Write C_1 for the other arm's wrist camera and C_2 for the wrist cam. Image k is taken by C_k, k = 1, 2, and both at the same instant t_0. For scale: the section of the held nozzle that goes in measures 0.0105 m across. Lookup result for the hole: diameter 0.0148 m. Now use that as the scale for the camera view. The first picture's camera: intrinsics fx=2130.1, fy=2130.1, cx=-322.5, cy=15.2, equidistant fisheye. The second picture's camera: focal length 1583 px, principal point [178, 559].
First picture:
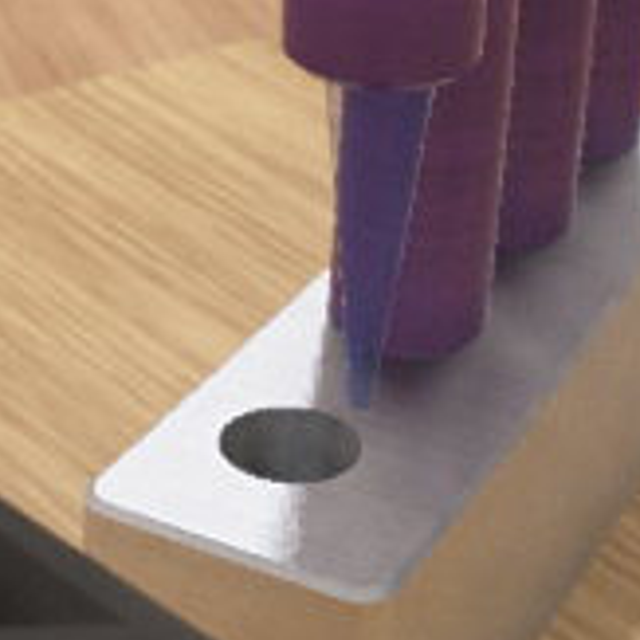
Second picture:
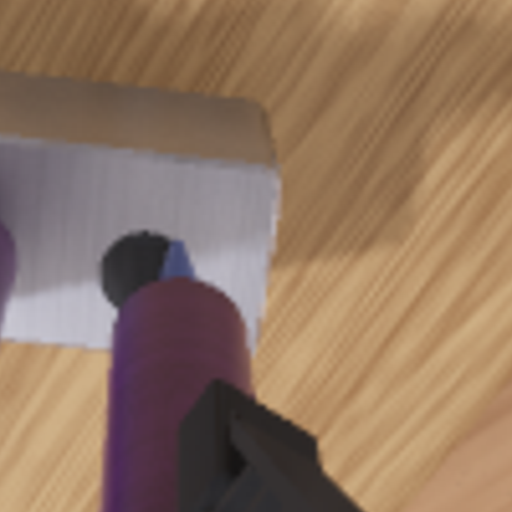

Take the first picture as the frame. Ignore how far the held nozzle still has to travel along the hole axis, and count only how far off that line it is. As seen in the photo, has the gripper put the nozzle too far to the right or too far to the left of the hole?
It has put it too far to the right.

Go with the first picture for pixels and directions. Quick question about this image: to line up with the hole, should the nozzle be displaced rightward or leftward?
It should be displaced leftward.

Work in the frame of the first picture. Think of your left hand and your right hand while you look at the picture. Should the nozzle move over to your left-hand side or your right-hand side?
It should move over to the left-hand side.

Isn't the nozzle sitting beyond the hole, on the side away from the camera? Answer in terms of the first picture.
No
